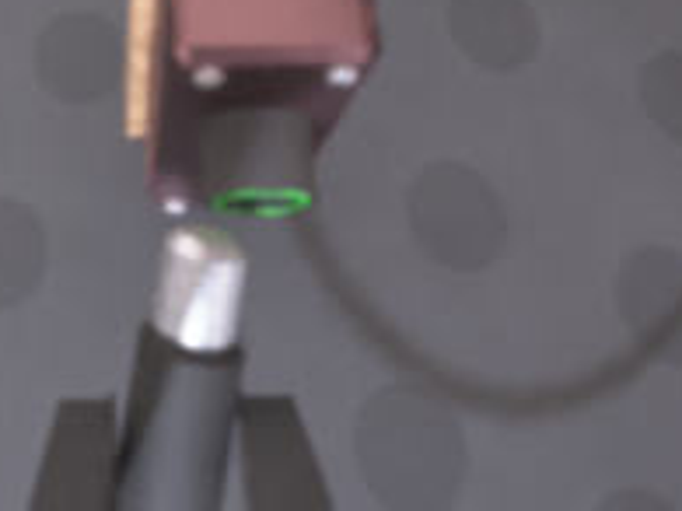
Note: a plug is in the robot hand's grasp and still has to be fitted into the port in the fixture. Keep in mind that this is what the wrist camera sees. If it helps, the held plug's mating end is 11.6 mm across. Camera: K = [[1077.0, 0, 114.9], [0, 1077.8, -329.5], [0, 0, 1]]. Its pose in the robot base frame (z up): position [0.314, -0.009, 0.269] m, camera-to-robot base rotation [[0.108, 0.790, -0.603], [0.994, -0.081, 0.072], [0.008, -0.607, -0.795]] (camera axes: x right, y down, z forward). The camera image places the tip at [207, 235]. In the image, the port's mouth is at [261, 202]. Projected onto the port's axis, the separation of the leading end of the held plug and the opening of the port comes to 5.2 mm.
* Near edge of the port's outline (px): [261, 194]
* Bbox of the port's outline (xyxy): [221, 193, 301, 211]
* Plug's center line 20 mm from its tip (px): [183, 388]
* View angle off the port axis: 79 degrees
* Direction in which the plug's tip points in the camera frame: [0.18, -0.96, 0.19]
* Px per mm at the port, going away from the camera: 1.4
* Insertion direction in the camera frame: [-0.01, -0.79, 0.61]
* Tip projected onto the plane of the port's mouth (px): [205, 195]
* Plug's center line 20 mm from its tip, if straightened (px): [217, 404]
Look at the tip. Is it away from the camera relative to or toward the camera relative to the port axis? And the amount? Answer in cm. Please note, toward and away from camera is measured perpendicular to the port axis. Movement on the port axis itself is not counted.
Hard to tell from this view: somewhere between 0.8 cm toward and 0.3 cm away. A closer look or another angle would help.
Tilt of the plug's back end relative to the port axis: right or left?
Left
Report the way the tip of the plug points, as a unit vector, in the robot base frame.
[-0.86, 0.27, 0.43]
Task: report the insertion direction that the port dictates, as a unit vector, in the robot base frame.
[-1.00, 0.09, 0.00]
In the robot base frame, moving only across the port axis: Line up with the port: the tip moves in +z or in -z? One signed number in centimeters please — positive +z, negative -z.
-0.6
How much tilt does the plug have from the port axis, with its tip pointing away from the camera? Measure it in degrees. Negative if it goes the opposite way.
-25
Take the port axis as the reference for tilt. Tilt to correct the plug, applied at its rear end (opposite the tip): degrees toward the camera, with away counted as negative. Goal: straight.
25°
